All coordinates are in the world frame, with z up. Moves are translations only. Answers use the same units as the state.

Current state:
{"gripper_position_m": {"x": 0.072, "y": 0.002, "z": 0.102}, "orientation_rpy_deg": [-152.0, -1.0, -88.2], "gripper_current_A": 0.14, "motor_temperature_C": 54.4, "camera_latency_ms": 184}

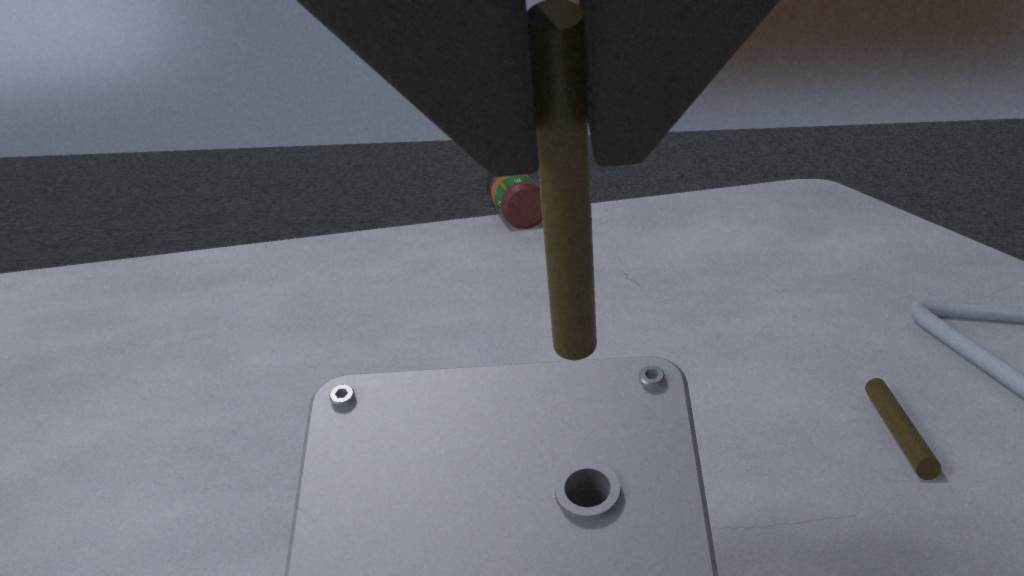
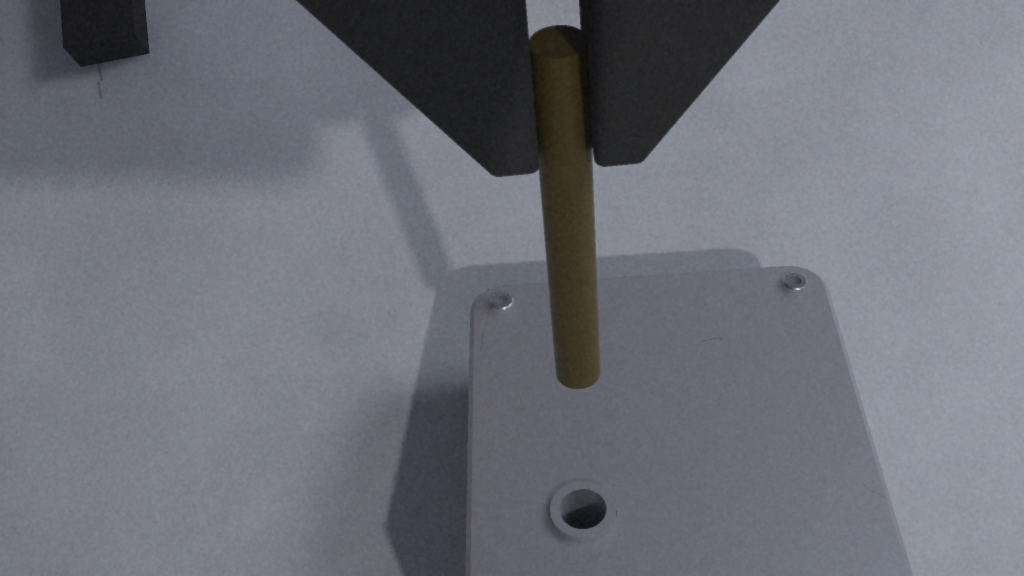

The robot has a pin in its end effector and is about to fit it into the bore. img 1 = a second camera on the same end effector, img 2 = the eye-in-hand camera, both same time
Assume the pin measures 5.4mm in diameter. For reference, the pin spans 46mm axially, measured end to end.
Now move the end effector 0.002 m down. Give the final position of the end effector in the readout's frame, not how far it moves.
{"x": 0.072, "y": 0.002, "z": 0.100}

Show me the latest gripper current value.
0.14 A
